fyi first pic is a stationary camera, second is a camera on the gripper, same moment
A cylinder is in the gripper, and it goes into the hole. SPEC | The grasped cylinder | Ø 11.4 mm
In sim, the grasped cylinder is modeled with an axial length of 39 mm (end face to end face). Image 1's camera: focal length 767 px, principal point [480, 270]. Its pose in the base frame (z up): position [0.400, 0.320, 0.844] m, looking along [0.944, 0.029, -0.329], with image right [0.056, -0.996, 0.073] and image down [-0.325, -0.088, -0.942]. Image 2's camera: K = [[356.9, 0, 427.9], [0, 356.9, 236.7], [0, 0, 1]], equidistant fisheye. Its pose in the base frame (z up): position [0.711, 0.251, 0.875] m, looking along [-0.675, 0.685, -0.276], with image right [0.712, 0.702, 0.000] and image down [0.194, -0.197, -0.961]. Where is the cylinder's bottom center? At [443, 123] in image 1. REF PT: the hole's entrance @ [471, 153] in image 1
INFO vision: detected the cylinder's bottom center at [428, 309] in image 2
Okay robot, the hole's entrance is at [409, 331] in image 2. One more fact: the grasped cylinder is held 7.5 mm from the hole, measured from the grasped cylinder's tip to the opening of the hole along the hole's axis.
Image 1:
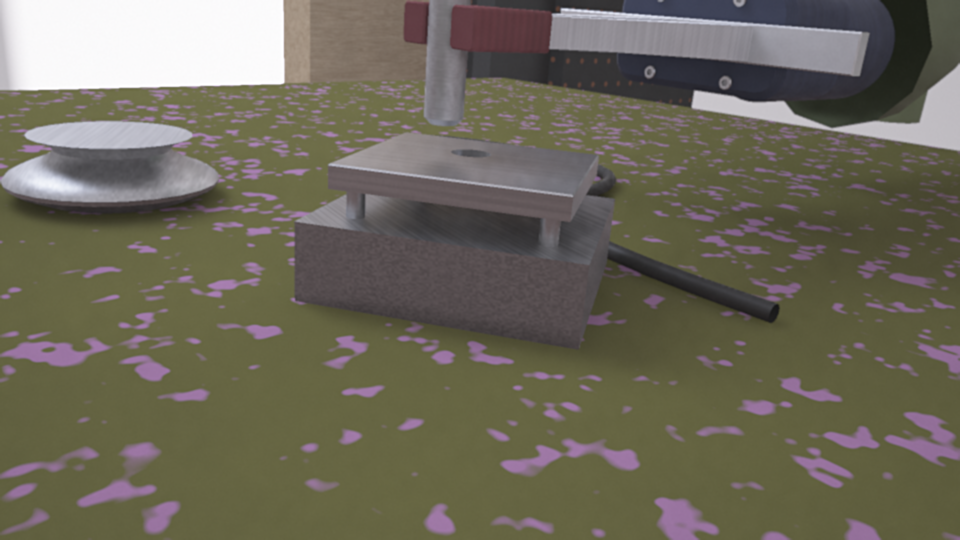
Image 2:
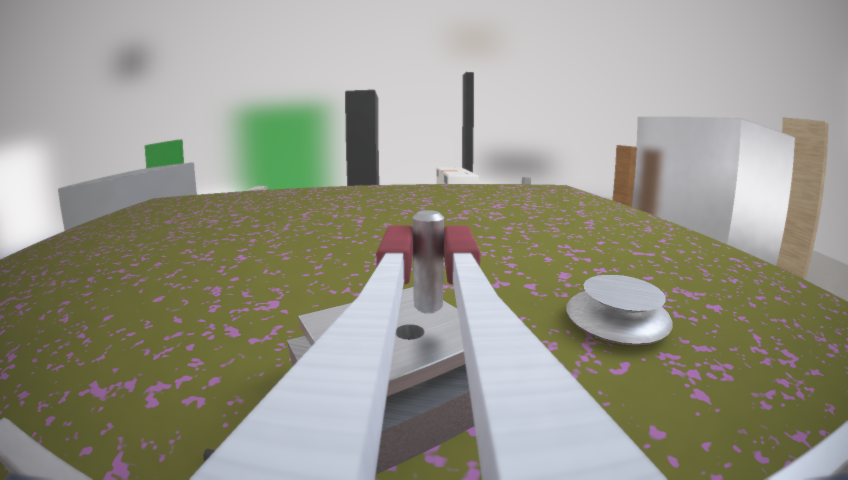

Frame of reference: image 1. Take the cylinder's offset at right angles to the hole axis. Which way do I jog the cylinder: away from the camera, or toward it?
toward
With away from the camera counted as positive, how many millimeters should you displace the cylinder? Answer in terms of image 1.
-2.4 mm
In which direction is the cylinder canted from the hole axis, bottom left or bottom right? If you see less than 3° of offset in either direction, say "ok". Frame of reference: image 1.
ok
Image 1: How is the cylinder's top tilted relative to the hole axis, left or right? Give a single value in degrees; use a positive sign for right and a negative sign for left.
0
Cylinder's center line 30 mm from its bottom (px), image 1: [449, 14]
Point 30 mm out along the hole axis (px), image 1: [478, 45]
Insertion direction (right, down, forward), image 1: [-0.07, 0.94, 0.33]
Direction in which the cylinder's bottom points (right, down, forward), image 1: [-0.07, 0.94, 0.33]
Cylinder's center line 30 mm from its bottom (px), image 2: [428, 235]
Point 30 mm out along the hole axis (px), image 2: [407, 259]
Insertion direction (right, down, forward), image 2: [0.00, 0.96, 0.28]
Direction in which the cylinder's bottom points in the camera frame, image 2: [0.00, 0.96, 0.28]
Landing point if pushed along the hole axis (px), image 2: [428, 325]
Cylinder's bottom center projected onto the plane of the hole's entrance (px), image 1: [441, 149]
